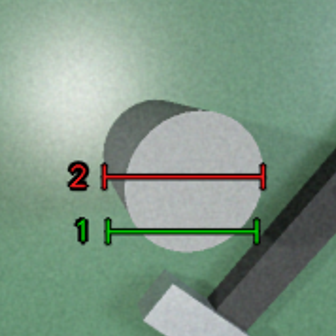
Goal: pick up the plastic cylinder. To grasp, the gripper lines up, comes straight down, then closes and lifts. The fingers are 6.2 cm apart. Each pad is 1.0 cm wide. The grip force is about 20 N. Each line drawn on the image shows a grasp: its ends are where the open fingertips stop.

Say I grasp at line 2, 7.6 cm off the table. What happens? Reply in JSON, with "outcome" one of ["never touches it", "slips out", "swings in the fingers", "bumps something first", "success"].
{"outcome": "success"}
